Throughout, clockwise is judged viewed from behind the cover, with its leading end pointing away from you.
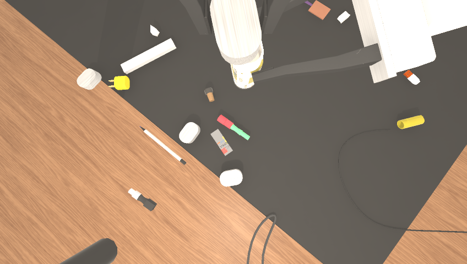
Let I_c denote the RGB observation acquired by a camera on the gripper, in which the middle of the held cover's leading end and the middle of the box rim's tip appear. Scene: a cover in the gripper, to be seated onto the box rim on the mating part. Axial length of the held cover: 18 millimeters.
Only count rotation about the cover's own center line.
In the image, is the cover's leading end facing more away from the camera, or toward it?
Away
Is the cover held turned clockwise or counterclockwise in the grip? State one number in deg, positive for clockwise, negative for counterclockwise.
-11
